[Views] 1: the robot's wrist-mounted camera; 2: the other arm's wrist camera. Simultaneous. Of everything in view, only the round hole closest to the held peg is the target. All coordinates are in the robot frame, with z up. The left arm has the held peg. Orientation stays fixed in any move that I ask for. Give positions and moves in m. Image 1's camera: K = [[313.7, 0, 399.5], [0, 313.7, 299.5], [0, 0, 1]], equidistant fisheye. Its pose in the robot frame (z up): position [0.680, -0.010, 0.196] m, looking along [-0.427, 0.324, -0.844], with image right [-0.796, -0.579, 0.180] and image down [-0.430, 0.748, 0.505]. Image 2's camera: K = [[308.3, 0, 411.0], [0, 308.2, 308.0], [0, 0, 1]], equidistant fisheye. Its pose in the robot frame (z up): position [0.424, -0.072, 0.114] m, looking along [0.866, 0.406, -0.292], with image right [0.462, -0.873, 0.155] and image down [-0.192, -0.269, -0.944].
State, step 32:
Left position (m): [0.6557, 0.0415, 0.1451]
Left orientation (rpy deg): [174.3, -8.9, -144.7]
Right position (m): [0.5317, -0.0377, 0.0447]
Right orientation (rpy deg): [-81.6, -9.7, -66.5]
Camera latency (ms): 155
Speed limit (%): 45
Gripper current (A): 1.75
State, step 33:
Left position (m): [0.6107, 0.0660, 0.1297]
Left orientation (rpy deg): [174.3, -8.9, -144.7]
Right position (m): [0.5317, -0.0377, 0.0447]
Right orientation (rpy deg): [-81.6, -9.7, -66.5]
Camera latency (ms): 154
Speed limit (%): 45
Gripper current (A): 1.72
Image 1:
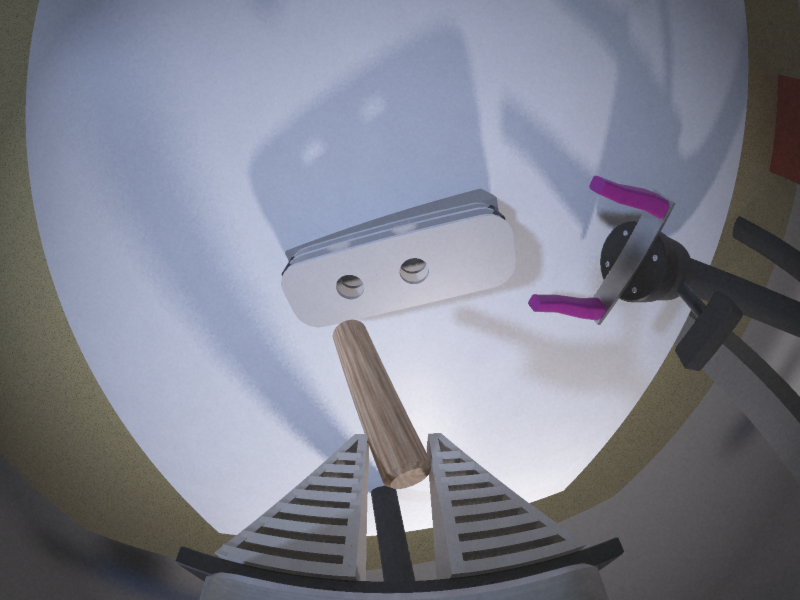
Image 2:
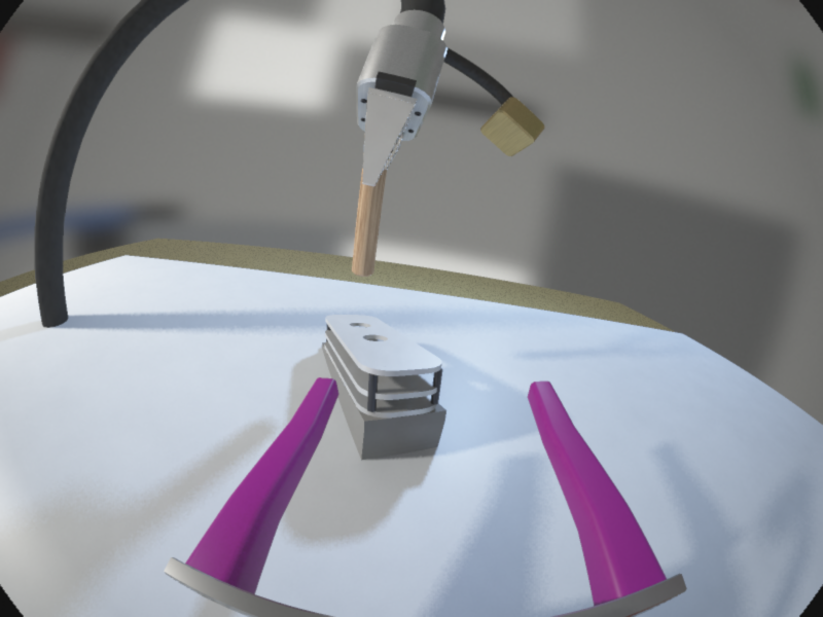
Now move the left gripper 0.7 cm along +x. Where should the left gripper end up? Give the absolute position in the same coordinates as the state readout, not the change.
[0.6177, 0.0660, 0.1297]
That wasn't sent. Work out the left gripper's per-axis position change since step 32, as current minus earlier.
[-0.0450, 0.0245, -0.0154]
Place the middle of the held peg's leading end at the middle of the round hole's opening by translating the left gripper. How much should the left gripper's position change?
[-0.0006, -0.0038, -0.0437]
